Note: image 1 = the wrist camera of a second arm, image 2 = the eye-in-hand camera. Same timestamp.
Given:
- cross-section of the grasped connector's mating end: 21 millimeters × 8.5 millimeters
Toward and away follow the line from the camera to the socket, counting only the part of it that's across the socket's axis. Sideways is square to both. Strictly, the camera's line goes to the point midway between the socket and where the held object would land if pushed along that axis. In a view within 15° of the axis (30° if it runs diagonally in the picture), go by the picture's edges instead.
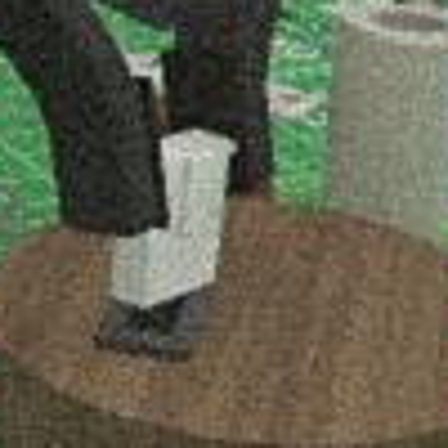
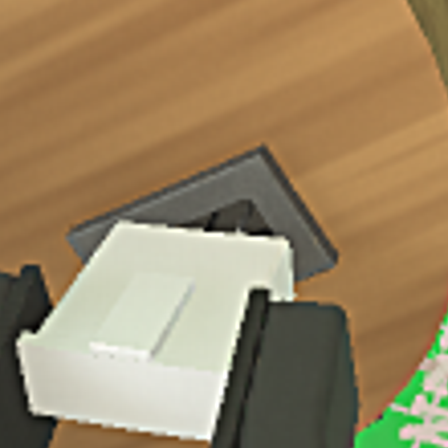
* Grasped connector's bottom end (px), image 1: (163, 287)
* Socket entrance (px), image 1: (157, 307)
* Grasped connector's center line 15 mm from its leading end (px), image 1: (171, 211)
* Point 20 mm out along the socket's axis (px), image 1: (164, 207)
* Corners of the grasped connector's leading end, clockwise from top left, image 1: (108, 294), (180, 267), (215, 281), (144, 309)
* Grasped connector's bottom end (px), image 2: (204, 260)
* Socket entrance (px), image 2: (196, 255)
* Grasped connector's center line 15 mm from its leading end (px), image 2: (164, 330)
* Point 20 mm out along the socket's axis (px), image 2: (151, 347)
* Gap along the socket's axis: 5.9 mm
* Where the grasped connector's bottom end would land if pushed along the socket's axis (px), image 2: (216, 235)
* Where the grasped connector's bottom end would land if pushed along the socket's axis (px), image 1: (160, 317)
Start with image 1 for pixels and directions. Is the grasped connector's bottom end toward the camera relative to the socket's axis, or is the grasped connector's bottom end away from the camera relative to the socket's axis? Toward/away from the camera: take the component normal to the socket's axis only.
Toward
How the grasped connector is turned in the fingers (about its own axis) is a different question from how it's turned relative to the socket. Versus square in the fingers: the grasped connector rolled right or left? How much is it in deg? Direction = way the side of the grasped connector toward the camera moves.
0.0°
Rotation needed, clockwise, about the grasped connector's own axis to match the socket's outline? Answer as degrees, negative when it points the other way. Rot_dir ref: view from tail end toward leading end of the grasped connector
-28.2
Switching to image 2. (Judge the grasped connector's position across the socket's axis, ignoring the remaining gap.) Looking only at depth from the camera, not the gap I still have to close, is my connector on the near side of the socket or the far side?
It's on the near side.
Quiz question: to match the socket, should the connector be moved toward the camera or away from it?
Away from it
